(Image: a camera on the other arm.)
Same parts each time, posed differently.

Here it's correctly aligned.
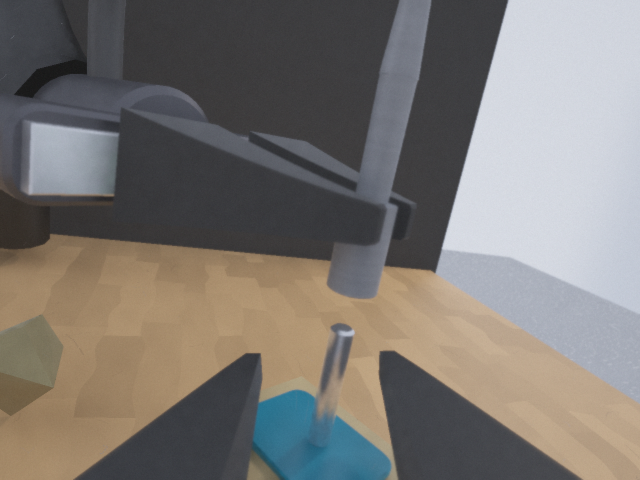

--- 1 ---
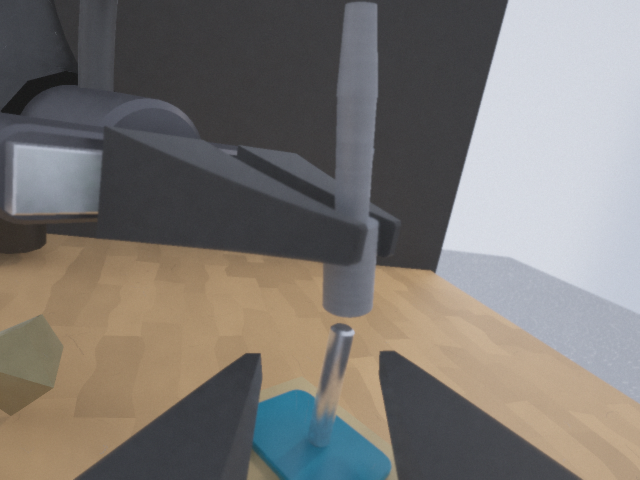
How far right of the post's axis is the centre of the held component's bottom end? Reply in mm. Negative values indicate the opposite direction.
-0.2
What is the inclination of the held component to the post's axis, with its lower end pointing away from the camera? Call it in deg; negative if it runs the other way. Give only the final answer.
8
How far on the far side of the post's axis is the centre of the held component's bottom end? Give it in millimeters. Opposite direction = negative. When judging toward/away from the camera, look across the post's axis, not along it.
1.6
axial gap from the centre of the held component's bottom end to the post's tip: 6.0 mm

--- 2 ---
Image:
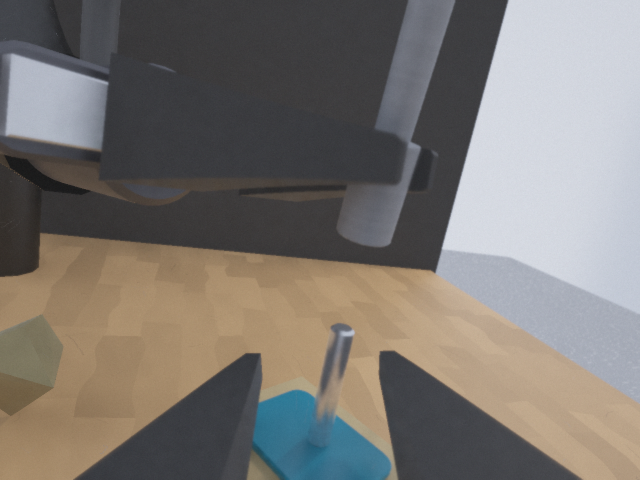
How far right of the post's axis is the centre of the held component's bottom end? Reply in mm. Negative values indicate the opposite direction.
-0.1
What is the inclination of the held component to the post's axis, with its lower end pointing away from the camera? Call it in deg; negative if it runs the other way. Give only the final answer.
8
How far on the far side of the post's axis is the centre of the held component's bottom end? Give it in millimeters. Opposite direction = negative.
-4.5
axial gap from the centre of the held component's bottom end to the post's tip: 27.8 mm

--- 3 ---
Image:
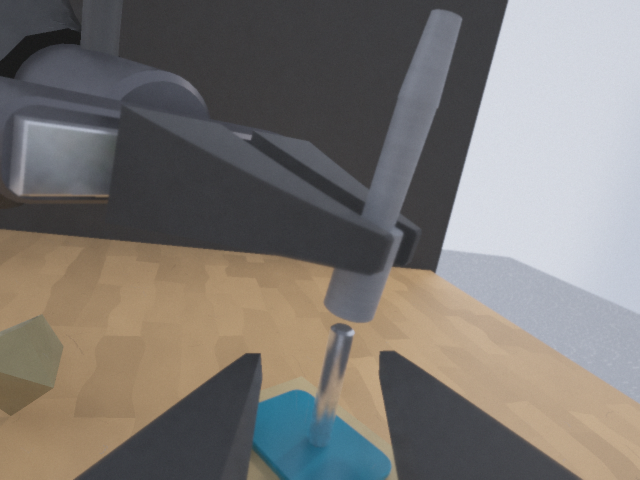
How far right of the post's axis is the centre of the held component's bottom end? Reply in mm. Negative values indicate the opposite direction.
0.3
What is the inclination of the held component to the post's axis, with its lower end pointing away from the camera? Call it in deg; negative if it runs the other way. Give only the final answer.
2
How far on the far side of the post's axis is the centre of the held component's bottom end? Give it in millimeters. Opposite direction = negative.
-2.5
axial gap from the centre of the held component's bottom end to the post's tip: 6.4 mm

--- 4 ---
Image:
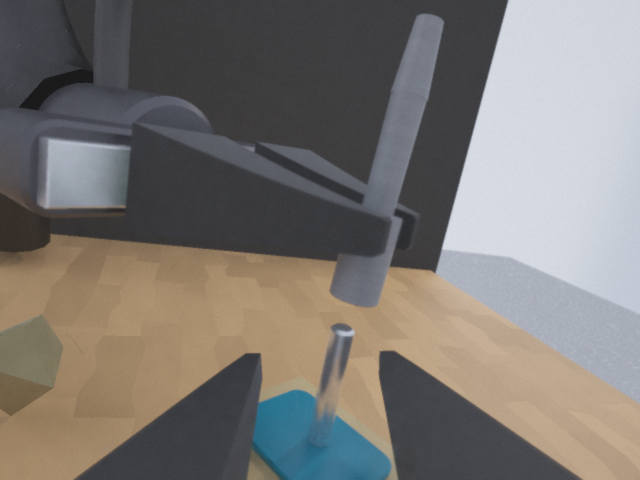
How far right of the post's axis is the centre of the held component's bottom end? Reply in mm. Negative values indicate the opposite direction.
1.0
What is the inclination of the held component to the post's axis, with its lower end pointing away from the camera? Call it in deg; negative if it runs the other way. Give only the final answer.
-4
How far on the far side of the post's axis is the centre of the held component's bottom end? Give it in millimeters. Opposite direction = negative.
1.7
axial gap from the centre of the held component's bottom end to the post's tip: 8.6 mm

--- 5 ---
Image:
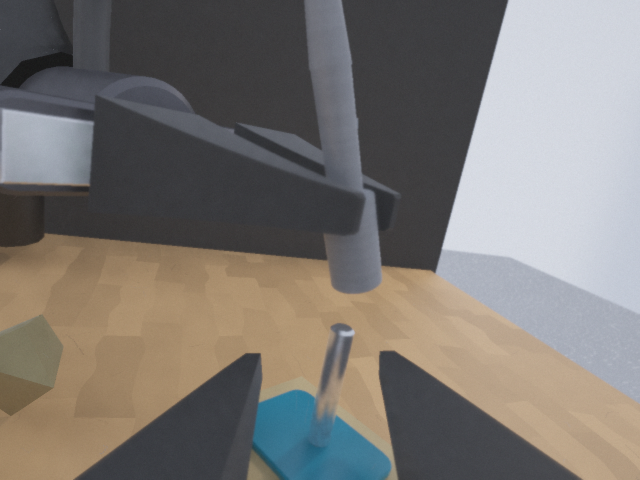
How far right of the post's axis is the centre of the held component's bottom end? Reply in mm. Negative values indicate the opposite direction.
0.9
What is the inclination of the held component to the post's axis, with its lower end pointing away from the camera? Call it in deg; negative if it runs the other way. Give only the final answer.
13
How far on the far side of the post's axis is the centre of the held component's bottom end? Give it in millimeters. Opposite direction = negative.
1.8
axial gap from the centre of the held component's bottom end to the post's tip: 13.4 mm

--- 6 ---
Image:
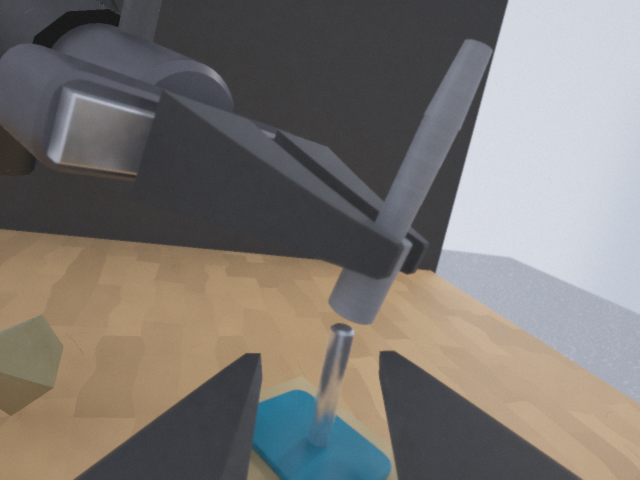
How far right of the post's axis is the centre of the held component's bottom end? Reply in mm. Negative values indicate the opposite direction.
1.0
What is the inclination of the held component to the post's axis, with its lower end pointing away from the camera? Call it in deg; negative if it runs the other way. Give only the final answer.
1
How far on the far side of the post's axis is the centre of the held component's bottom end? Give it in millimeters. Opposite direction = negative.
2.2
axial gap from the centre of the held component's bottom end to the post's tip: 4.4 mm
